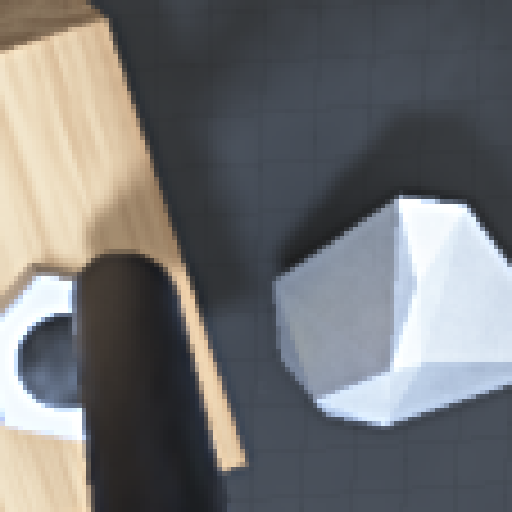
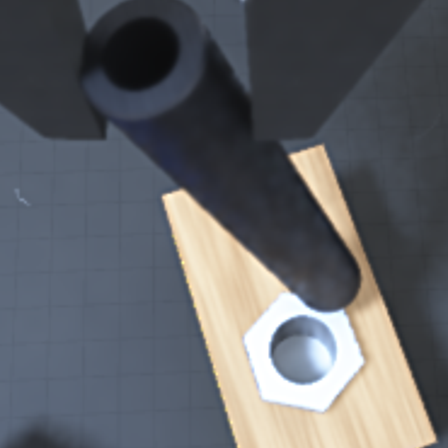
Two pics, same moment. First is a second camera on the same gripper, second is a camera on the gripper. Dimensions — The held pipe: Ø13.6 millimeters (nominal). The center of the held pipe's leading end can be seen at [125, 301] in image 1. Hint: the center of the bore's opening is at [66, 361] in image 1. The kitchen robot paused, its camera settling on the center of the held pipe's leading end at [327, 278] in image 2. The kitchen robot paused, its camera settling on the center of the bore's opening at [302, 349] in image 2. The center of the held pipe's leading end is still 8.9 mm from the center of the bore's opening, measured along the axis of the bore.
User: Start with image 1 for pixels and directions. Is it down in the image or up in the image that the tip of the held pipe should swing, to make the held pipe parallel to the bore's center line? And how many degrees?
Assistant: 0°
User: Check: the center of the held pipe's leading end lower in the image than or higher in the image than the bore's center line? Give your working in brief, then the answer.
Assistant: Tip at [125, 301], bore at [66, 361]
Gap along the axis ≈ 8.9 mm
Pushed straight in, it lands at [105, 272]
Its miss has a component of 88.4 px up in the image
Scale that way ≈ 7.17 px/mm
Offset = 88.4 / 7.17 = 12.3 mm
=> higher
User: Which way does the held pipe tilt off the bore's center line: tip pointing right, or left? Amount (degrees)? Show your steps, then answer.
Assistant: Tip at [125, 301]
30 mm back along its center line: [144, 417]
If it were straight, that would be at [207, 419]
The difference has a component of 60.9 px left
At about 9.02 px/mm, that's 60.9 / 9.02 = 6.8 mm
Its back end leans asin(6.8 / 30) = 13° that way, so its tip points right
=> right, 13°
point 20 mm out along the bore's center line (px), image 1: [110, 437]
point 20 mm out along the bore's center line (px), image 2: [305, 332]
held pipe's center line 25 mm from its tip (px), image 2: [301, 247]
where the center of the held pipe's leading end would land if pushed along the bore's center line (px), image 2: [325, 288]
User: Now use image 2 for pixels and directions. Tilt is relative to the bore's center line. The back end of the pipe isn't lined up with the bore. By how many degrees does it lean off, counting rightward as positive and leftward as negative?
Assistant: -13°
